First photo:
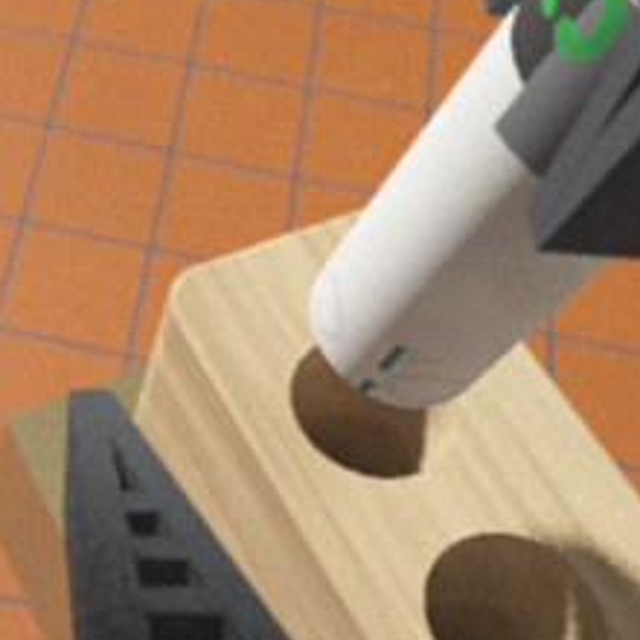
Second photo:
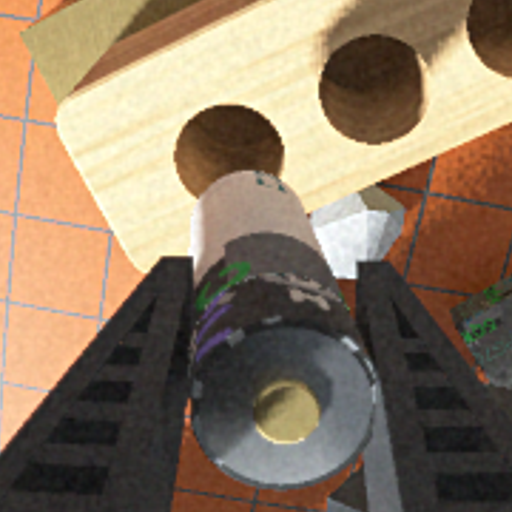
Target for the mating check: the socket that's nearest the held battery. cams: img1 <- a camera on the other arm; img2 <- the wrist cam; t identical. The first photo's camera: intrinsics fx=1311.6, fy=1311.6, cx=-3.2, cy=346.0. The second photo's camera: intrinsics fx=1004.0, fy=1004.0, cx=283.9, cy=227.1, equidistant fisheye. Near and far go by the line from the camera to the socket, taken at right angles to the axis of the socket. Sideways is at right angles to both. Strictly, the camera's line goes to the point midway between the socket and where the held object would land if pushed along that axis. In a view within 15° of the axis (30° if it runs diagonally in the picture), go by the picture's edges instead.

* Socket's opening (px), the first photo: (373, 404)
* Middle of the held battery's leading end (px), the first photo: (396, 326)
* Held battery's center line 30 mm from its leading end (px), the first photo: (554, 150)
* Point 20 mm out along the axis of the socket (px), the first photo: (430, 306)
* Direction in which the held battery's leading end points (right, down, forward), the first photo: [-0.15, 0.45, 0.88]
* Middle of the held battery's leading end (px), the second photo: (248, 227)
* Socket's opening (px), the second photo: (229, 157)
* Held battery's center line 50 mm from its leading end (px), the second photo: (273, 349)
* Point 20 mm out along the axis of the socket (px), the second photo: (222, 195)
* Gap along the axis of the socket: 22.0 mm
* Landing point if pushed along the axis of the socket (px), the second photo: (253, 182)
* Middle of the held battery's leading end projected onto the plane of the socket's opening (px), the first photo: (337, 432)
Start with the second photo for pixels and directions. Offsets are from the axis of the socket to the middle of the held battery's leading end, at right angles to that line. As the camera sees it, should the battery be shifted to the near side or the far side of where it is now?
the near side
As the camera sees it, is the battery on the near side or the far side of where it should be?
the far side
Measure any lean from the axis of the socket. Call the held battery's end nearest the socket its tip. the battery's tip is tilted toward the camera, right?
no
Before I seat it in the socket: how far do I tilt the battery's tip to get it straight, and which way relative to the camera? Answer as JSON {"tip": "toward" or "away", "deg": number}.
{"tip": "toward", "deg": 7}
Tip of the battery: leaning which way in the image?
Left
